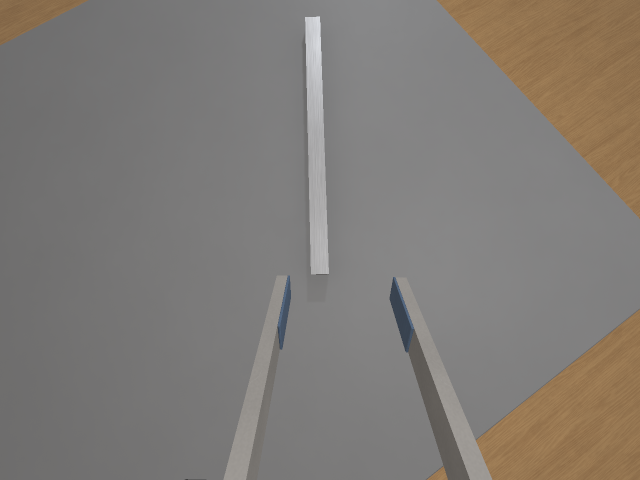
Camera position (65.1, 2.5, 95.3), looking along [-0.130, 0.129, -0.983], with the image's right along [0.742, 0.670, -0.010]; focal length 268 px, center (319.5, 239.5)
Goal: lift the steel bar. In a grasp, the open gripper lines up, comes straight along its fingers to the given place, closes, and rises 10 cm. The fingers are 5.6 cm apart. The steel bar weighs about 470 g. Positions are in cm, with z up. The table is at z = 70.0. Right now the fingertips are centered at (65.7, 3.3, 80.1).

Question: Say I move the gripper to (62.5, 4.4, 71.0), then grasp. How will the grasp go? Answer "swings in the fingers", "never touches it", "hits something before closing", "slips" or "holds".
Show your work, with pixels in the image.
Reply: Open fingertips: (285, 254) and (347, 255)
Their height above the table: 1.0 cm
Way in: clear.
The fingers overlap it by 1.1 cm from their tips.
Width at the pads: 1.6 cm
Once gripped, the pads press on it head-on.
Weight: about 470 g
Center of mass: (316, 137)
That's more twist than the pads can resist.
Answer: swings in the fingers
